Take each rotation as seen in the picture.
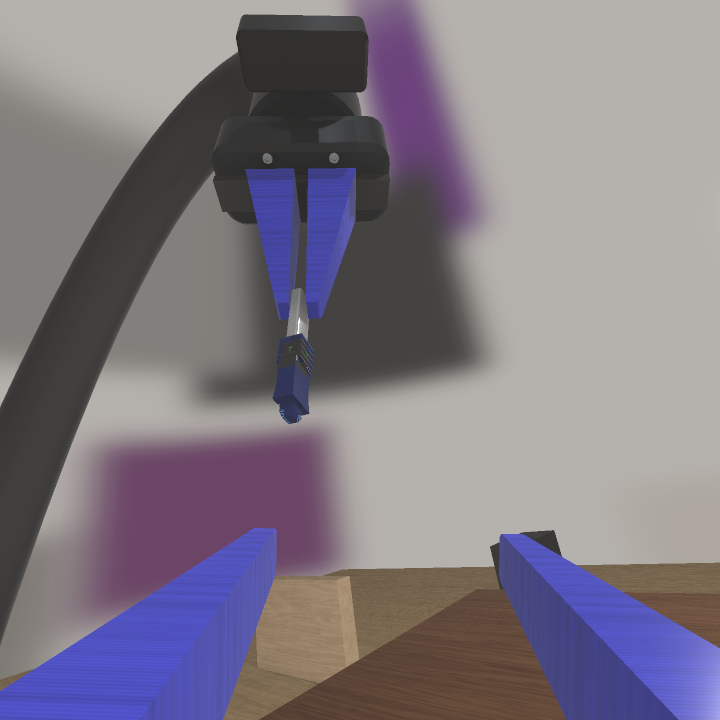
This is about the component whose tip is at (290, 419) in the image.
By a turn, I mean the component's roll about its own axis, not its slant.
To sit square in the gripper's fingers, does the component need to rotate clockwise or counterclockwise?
clockwise
